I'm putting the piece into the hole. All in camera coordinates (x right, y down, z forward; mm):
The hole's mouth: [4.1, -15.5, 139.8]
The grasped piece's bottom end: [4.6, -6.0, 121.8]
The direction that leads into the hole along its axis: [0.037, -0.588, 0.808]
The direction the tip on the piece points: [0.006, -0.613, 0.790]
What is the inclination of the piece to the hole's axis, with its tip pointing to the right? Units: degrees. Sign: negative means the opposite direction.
-2

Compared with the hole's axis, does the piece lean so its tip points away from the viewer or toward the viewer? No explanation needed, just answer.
Toward

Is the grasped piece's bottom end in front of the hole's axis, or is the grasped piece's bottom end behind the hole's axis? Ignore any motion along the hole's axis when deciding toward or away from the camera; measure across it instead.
In front

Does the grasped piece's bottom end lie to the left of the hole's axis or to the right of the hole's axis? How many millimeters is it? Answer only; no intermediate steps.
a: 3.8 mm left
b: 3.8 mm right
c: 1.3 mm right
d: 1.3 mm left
c
